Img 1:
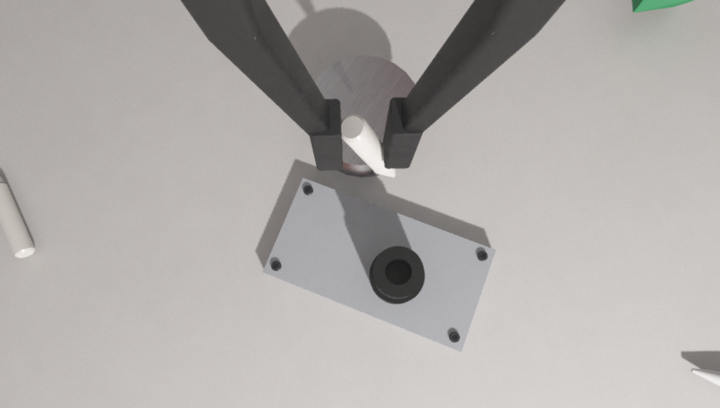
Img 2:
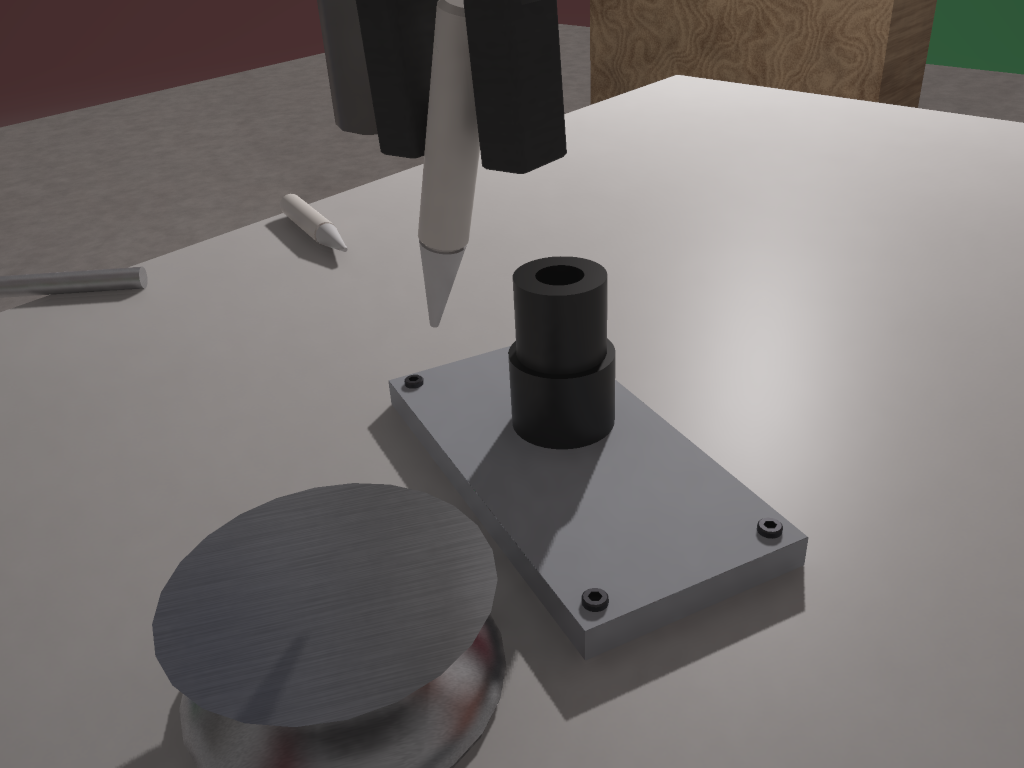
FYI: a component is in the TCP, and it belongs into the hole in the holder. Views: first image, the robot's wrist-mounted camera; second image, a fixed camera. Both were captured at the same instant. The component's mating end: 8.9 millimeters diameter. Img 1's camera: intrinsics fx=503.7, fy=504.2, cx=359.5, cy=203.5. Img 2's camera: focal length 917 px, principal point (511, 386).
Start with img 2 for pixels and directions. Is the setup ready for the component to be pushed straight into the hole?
No. Tilt the component's top 10° left and 9° to the far side, pivoting on its tip. Shift the component 27.1 mm right and 30.4 mm to the far side. Then push it straight in.
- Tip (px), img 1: (393, 175)
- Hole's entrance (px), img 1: (398, 271)
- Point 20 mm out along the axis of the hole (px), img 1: (400, 267)
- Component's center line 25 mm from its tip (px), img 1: (379, 159)
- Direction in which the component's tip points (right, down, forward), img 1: [0.27, 0.19, 0.94]
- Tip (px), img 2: (434, 324)
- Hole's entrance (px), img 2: (559, 275)
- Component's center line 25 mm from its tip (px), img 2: (445, 212)
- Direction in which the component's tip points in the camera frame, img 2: [-0.14, 0.76, 0.63]
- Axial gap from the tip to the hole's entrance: 4.7 mm
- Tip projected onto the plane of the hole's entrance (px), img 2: (436, 345)
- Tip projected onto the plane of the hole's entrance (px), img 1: (393, 178)
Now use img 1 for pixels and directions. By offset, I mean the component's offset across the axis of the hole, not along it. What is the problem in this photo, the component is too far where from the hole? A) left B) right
A
